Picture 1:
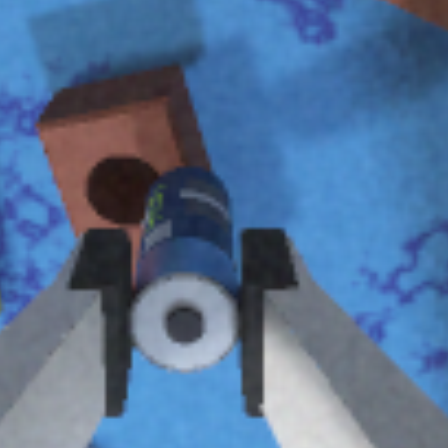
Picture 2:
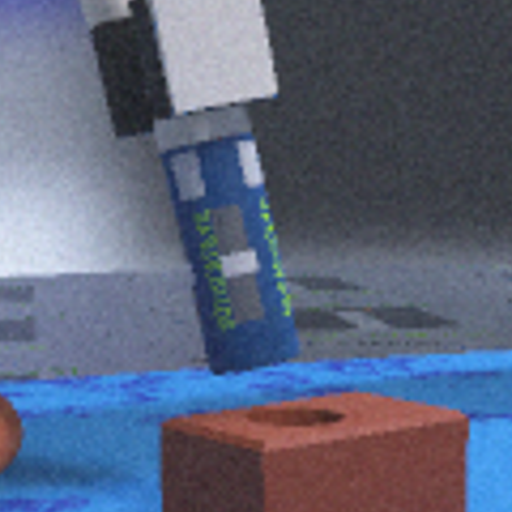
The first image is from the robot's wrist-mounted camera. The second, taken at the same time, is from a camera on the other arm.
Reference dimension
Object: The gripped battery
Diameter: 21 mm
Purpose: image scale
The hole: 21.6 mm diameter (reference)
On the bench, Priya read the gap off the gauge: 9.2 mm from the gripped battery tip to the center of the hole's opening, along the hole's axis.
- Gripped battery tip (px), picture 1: (188, 205)
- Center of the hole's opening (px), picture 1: (125, 191)
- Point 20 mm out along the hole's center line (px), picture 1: (111, 228)
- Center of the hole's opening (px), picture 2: (295, 416)
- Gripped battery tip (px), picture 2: (255, 364)
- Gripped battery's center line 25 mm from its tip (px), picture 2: (231, 256)
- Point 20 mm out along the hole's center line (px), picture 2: (295, 324)
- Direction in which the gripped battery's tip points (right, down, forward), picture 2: [0.22, 0.95, 0.20]
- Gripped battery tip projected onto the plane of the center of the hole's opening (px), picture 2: (256, 404)
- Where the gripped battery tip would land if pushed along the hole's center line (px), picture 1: (192, 188)
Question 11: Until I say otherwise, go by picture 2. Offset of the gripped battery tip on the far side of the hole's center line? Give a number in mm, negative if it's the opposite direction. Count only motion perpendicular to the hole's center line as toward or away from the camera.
16
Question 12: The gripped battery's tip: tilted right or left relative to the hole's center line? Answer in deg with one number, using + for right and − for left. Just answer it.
11
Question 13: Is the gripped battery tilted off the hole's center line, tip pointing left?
No
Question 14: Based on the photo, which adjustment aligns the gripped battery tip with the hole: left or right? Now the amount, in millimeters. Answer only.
9 mm right
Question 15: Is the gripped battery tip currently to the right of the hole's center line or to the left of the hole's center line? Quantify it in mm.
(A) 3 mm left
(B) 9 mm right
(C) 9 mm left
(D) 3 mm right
C
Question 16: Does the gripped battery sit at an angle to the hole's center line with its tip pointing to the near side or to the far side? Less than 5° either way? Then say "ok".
ok
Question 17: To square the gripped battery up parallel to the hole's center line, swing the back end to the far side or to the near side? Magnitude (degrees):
1° to the near side
